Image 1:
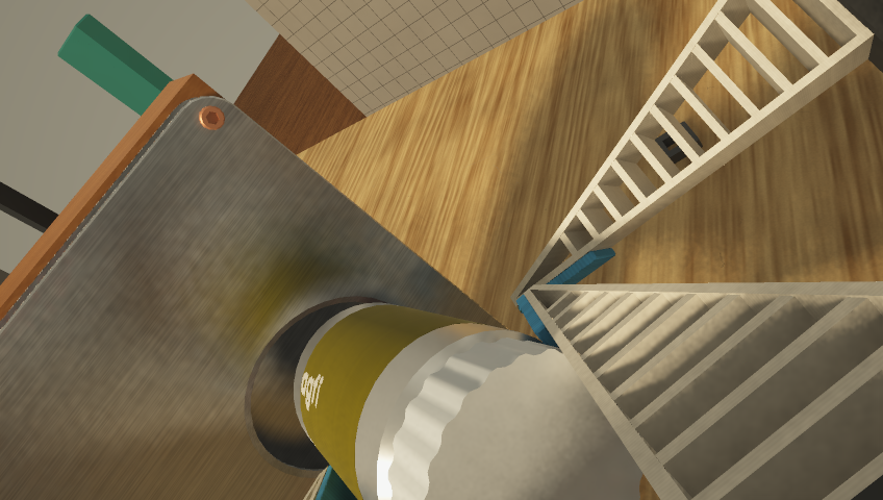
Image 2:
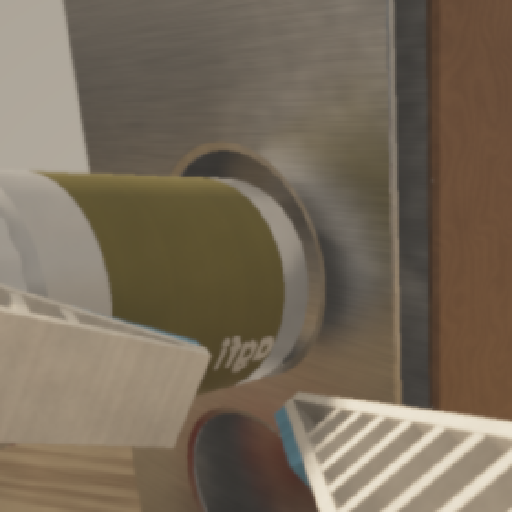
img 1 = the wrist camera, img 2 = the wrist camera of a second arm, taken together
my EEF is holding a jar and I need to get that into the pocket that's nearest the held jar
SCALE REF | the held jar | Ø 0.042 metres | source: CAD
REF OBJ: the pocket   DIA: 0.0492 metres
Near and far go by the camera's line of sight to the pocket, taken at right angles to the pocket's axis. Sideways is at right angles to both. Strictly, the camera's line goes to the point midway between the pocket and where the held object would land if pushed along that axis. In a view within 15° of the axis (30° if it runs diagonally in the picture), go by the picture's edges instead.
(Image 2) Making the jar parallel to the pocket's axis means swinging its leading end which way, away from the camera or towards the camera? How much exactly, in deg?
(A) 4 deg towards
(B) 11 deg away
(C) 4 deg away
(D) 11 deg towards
D

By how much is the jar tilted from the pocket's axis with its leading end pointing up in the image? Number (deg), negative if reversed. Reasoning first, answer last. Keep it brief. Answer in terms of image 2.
Leading end at (230, 281)
30 mm back along its center line: (120, 294)
If it were straight, that would be at (111, 324)
The difference has a component of 25.4 px up in the image
At about 5.53 px/mm, that's 25.4 / 5.53 = 4.6 mm
Its rear end leans asin(4.6 / 30) = 9° that way, so its leading end points down in the image
Answer: -9

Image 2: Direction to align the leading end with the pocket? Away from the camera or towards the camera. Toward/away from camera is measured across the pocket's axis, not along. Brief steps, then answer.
Image 2: leading end at (230, 281), pocket at (232, 263)
Image 1: leading end at (371, 380), pocket at (343, 388)
Let g be the gap along the axis, d the offset away from image 2's camera, and s the offset downward in image 2
s ≈ 3.5 mm
In image 2 it looks 1.7 mm out along the axis: 0.77 g + 0.64 d - 0.01 s = 1.7
In image 1 it looks 6.7 mm across the axis (right is positive): -0.82 d + 0.58 s = 6.7
Solving: g = 7.0 mm, d = -5.7 mm
Answer: away

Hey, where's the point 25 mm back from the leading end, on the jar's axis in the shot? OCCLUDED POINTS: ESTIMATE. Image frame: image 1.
(408, 403)

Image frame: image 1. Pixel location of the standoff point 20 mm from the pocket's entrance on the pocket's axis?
(375, 422)

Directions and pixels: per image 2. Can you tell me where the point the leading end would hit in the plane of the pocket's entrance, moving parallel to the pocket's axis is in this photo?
(254, 273)

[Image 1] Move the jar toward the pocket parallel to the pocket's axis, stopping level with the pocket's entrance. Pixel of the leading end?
(360, 370)

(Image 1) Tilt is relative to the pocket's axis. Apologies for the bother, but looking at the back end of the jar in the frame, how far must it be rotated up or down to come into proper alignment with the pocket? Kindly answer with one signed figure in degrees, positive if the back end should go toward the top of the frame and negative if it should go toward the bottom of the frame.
-4°
